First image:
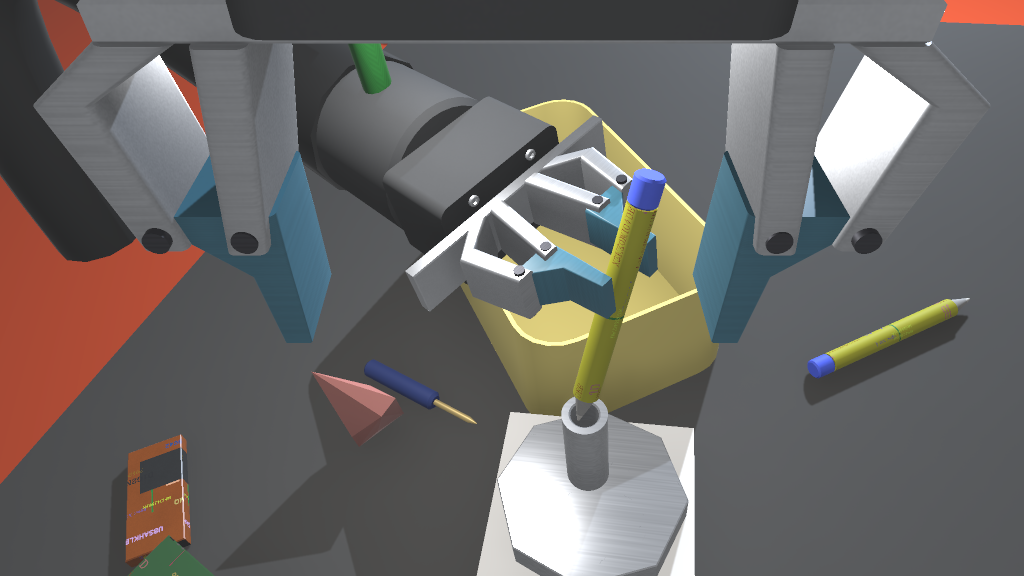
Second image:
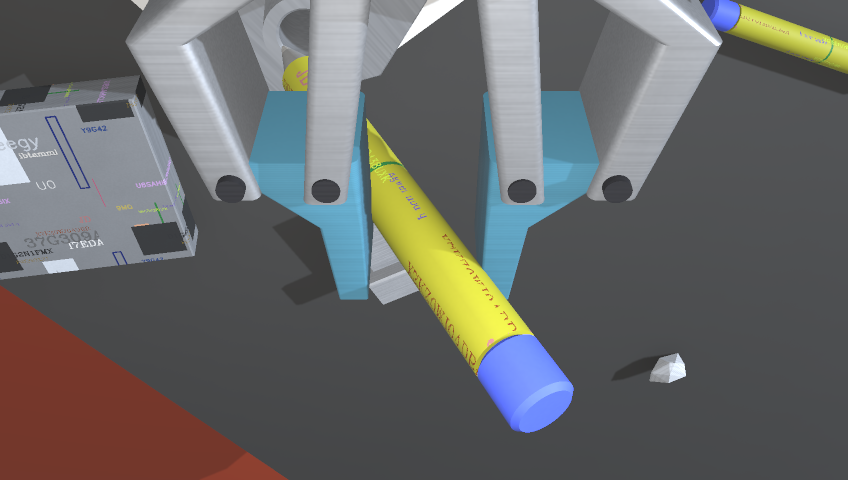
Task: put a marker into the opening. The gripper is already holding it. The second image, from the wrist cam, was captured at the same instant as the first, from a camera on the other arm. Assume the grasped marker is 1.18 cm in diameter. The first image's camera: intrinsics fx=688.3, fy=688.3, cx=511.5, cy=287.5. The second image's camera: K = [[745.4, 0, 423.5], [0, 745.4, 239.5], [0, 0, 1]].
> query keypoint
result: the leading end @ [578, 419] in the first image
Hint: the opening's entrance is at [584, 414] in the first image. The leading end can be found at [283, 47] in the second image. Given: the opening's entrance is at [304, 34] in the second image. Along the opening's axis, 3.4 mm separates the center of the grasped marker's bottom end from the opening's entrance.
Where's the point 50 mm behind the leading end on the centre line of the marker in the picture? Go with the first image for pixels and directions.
[604, 332]

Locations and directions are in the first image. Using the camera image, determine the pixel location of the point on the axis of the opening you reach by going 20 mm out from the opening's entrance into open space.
[583, 389]

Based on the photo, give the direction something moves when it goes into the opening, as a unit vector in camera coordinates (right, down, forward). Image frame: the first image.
[0.11, 0.69, 0.72]

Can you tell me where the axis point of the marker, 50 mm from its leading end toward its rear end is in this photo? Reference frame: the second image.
[361, 155]

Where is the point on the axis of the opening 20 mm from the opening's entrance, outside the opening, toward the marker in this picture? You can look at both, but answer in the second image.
[304, 75]

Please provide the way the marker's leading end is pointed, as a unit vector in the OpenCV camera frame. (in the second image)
[-0.46, -0.63, 0.63]

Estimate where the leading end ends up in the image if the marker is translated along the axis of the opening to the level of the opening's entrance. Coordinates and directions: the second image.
[283, 41]

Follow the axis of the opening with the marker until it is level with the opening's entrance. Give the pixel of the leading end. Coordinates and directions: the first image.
[578, 423]

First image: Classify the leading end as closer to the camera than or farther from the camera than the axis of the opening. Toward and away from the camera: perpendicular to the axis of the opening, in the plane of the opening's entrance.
Closer

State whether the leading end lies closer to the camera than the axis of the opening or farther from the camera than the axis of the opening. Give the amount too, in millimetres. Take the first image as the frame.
Closer, 5 mm

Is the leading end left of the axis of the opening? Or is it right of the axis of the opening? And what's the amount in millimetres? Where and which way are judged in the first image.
Left, 3 mm

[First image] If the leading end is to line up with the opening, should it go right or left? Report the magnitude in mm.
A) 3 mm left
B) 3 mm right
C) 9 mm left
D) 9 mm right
B

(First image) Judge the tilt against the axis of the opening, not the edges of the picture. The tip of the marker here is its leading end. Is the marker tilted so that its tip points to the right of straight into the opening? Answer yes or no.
no

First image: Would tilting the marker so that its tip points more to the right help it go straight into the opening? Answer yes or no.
yes

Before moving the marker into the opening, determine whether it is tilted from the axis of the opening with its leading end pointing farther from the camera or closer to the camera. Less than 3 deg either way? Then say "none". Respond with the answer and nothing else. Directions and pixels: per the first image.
Closer

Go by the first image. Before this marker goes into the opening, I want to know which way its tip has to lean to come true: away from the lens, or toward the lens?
Away from the lens

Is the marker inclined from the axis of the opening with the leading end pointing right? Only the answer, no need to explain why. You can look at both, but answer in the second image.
No

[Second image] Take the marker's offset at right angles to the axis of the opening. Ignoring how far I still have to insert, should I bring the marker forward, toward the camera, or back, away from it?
I should bring it forward.

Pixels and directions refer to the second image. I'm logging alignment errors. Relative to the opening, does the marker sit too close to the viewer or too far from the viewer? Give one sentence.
It sits too far from the viewer.
